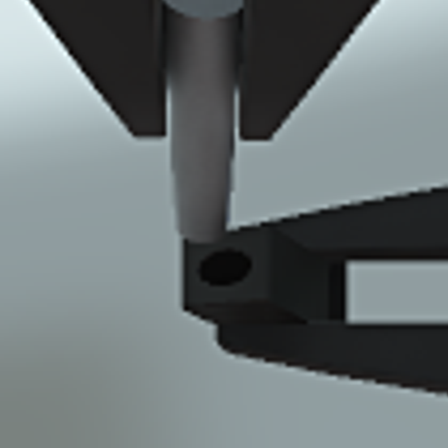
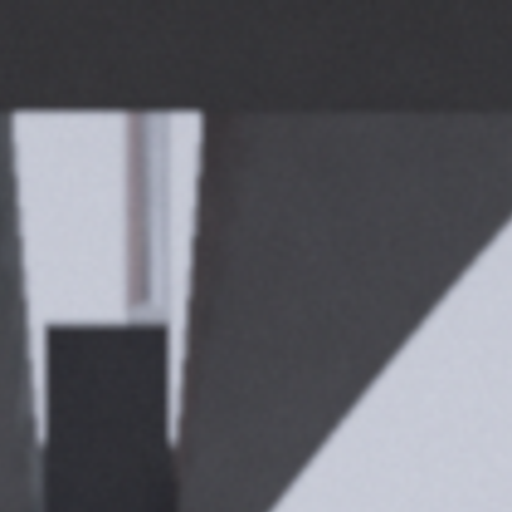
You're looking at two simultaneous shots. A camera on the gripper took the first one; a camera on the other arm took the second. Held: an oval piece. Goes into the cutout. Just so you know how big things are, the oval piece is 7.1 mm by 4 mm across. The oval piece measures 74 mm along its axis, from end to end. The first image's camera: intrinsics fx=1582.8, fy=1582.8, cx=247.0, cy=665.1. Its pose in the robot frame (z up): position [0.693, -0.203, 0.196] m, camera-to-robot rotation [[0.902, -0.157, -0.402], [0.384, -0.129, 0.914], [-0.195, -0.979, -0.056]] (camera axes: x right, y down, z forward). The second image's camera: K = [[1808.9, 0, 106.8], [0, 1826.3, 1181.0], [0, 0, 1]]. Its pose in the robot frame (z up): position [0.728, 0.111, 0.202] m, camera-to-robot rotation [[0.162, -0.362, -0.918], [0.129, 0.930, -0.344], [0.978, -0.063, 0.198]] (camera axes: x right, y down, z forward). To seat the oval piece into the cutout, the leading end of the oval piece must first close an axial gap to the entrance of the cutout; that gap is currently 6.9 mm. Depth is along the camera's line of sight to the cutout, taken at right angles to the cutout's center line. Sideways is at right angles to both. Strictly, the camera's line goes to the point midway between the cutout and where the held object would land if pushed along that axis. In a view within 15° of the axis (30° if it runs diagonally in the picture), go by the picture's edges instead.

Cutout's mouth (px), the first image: (224, 267)
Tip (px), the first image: (201, 227)
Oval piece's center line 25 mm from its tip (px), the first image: (202, 170)
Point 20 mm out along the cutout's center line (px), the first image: (156, 230)
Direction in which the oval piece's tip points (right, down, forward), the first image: [-0.03, -0.01, 1.00]
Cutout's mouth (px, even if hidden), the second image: (107, 382)
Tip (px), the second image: (148, 320)
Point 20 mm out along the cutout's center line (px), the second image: (107, 205)
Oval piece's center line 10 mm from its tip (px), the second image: (147, 197)
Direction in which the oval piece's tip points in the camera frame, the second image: [0.01, 1.00, 0.07]
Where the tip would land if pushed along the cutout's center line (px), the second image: (149, 382)
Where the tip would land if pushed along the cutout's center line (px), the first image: (224, 241)

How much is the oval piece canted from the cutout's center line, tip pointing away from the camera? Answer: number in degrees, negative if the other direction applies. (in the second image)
26

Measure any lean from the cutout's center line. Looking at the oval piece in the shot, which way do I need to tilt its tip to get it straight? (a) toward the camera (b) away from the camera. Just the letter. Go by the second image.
a

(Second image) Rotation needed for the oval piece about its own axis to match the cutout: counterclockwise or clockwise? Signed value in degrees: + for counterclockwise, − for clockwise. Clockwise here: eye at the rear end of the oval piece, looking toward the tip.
6
